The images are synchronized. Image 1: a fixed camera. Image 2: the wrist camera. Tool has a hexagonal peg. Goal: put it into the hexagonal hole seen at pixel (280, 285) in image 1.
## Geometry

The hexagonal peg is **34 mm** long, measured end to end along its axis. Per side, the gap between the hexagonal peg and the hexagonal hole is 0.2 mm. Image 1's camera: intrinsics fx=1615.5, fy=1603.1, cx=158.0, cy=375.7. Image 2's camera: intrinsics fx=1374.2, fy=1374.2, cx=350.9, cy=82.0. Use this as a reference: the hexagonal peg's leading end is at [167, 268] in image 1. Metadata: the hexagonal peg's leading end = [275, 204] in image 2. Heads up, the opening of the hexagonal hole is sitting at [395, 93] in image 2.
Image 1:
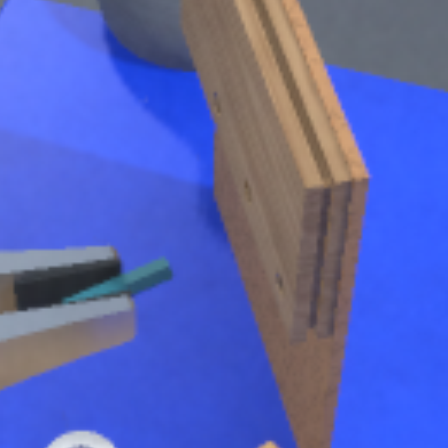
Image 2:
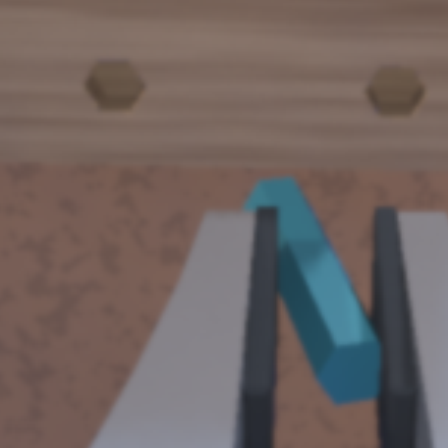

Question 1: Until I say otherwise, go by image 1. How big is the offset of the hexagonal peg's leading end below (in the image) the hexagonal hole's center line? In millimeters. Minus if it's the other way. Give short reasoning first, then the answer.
Tip at [167, 268], hexagonal hole at [280, 285]
Gap along the axis ≈ 31.7 mm
Pushed straight in, it lands at [267, 249]
Its miss has a component of 37.7 px toward the top of the picture
Scale that way ≈ 3.26 px/mm
Offset = 37.7 / 3.26 = 11.6 mm
So: -11.6
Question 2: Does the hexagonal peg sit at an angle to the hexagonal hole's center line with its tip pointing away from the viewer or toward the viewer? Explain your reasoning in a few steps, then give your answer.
If it were straight, the hexagonal peg would be seen about 82° from end-on
It's seen about 73° from end-on
Its rear end leans 82 - 73 = 9° toward the viewer, so its tip points away from the viewer
So: Away
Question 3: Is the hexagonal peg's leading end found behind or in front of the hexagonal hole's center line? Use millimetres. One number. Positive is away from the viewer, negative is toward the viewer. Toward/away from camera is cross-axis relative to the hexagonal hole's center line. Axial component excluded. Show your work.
Image 1: tip at [167, 268], hexagonal hole at [280, 285]
Image 2: tip at [275, 204], hexagonal hole at [395, 93]
Let g be the gap along the axis, d the offset away from image 1's camera, and s the offset downward in image 1
s ≈ -11.6 mm
In image 1 it looks 33.0 mm out along the axis: 0.98 g + 0.2 d = 33.0
In image 2 it looks -15.1 mm across the axis (right is positive): -0.68 d + 0.74 s = -15.1
Solving: g = 31.7 mm, d = 9.6 mm
So: +9.6
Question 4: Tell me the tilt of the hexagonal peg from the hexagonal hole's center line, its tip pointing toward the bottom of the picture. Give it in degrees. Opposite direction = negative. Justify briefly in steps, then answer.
Tip at [167, 268]
10 mm back along its center line: [138, 280]
If it were straight, that would be at [135, 273]
The difference has a component of 7.3 px toward the bottom of the picture
At about 3.27 px/mm, that's 7.3 / 3.27 = 2.2 mm
Its rear end leans asin(2.2 / 10) = 13° that way, so its tip points toward the top of the picture
So: -13
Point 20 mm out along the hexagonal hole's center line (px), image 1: [216, 297]
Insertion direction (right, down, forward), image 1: [0.97, -0.19, 0.12]
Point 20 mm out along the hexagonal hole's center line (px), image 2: [399, 157]
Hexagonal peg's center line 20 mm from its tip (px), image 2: [318, 293]
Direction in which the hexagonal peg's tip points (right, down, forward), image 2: [-0.27, -0.40, 0.88]
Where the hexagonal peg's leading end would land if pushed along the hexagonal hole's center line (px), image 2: [288, 94]
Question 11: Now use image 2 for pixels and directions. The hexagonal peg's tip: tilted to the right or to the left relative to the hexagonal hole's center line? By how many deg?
16 degrees left
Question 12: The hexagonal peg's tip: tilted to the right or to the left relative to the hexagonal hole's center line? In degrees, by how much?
16 degrees left
